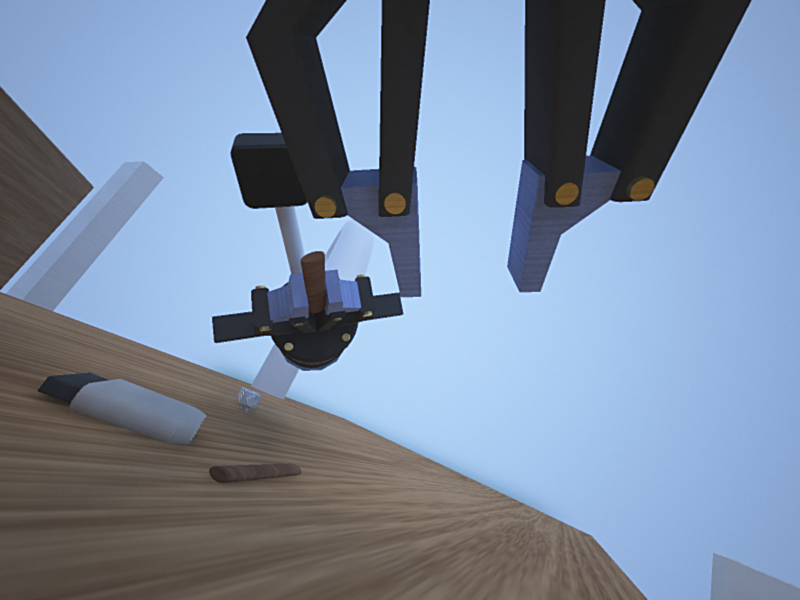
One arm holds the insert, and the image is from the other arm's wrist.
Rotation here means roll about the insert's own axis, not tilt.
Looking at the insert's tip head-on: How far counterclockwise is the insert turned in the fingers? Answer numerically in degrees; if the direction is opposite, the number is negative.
17
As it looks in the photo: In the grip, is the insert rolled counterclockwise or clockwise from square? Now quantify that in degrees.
17° counterclockwise
